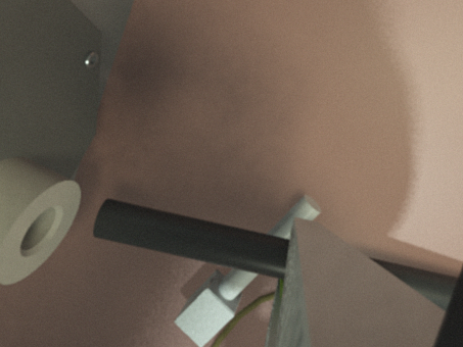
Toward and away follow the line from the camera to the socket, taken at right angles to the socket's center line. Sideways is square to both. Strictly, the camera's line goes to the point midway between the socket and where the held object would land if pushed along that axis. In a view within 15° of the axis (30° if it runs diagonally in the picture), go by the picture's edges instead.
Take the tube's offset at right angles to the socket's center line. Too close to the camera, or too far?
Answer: Too far.
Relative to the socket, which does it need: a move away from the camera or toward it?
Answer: toward
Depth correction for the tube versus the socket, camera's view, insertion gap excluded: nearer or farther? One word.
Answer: nearer
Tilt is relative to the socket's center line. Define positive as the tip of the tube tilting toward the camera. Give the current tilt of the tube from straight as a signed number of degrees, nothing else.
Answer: 2.2
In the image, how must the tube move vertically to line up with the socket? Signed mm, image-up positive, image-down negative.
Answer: -9.6 mm
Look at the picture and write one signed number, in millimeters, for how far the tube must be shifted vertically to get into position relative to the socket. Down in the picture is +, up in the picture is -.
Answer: +9.6 mm
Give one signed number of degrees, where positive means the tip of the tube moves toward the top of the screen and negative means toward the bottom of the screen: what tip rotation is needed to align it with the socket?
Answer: 13.0
